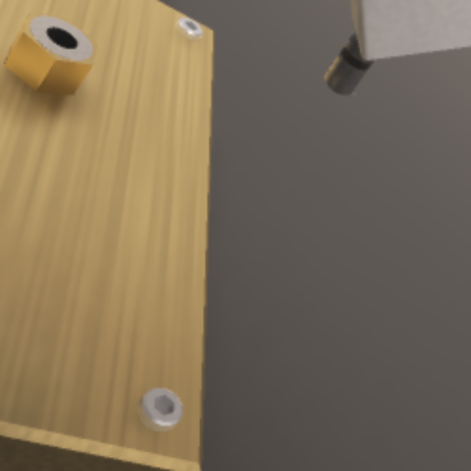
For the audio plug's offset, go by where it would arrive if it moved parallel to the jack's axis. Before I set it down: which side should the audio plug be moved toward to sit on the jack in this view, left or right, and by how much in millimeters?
Left, 28 millimeters
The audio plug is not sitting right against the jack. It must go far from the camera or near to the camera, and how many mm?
Far from the camera, by 16 mm.
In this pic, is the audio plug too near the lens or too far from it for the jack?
Too near
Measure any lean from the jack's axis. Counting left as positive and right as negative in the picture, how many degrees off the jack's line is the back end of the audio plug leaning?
6°
